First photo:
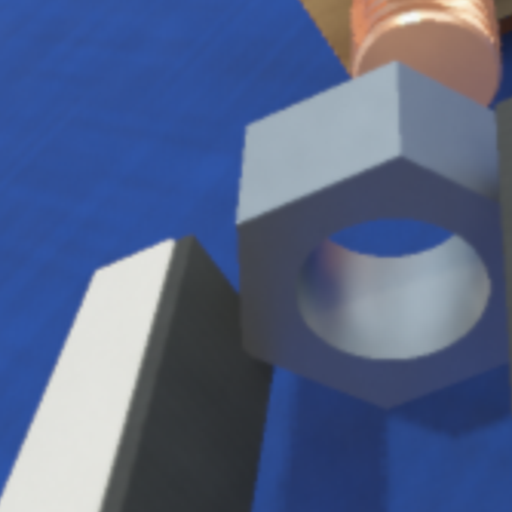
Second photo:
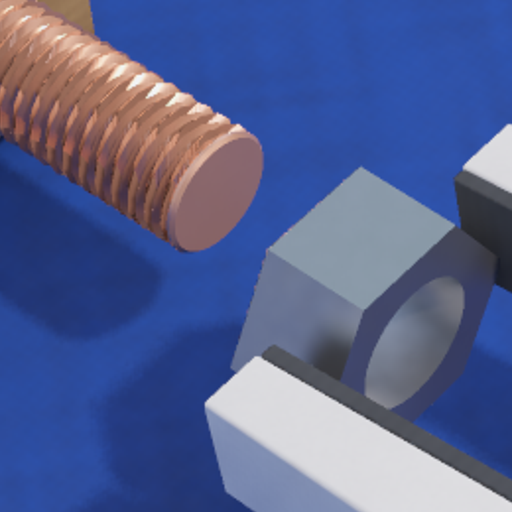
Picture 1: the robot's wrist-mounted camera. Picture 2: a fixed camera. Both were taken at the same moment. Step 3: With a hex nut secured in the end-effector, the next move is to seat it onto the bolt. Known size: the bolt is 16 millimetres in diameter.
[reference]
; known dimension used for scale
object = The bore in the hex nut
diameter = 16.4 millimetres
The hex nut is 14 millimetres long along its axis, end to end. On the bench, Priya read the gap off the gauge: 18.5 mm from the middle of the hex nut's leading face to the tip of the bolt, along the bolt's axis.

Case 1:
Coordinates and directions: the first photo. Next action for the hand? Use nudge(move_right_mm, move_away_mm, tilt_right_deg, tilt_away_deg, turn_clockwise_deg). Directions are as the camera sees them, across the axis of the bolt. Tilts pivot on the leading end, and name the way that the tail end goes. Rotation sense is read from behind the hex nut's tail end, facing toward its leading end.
nudge(4.1, 0.1, 0, 0, 0)

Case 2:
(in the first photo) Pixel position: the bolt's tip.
[427, 78]

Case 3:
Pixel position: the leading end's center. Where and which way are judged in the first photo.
[390, 191]

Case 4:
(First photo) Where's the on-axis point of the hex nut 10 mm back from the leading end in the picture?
[392, 263]

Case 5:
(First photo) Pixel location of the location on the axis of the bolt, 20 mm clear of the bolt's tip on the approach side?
[435, 201]

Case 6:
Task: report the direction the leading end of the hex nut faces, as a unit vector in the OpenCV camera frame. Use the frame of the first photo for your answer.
[-0.11, -0.64, 0.76]

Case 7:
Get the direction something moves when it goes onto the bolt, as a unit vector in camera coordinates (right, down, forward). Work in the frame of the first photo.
[-0.11, -0.64, 0.76]

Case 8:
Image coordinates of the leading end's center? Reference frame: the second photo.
[320, 282]

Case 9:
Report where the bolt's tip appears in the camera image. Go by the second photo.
[219, 194]

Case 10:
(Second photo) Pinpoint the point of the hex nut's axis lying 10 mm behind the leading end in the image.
[389, 327]

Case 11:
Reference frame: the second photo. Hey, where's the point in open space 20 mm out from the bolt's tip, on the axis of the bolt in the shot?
[354, 280]

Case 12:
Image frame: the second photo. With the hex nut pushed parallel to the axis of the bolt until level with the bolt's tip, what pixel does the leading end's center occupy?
[195, 203]

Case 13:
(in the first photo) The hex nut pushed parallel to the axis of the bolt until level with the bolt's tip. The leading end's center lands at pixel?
[387, 79]

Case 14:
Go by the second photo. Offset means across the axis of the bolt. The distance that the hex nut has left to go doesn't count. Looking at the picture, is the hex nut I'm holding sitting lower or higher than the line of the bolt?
lower

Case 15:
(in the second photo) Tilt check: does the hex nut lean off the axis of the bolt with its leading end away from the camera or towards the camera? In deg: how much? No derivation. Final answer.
0.0 degrees
